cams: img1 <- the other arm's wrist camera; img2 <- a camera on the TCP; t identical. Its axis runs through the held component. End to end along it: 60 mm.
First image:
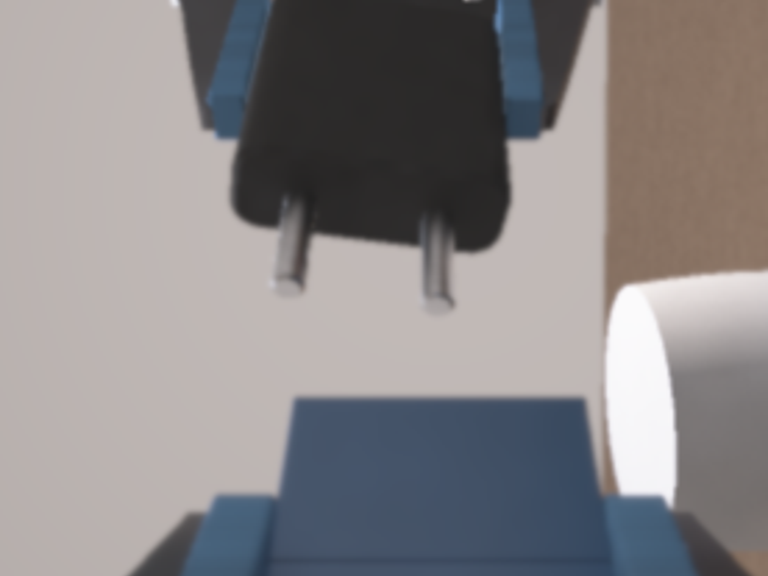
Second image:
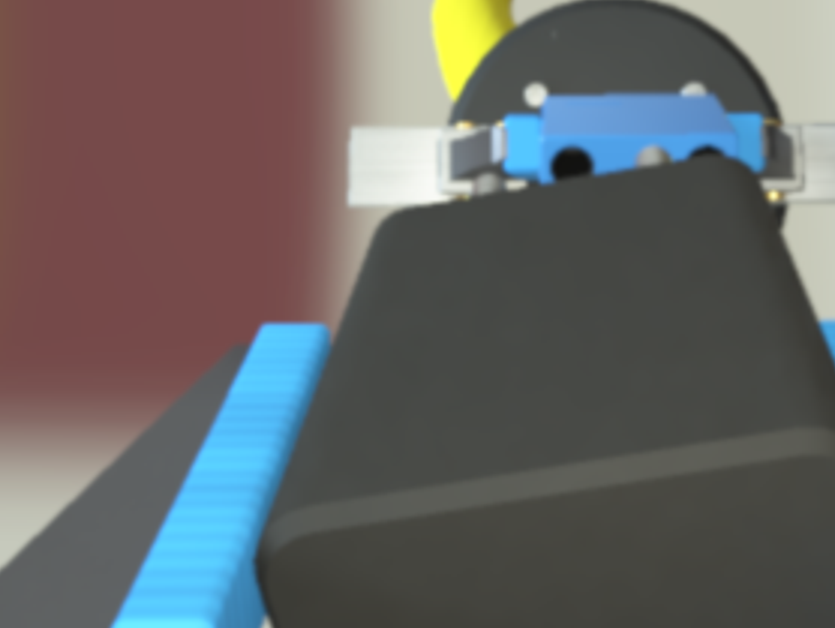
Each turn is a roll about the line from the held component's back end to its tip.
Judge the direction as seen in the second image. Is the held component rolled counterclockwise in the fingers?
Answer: Yes
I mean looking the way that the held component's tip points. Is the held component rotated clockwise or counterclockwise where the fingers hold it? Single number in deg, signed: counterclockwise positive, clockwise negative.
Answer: 10
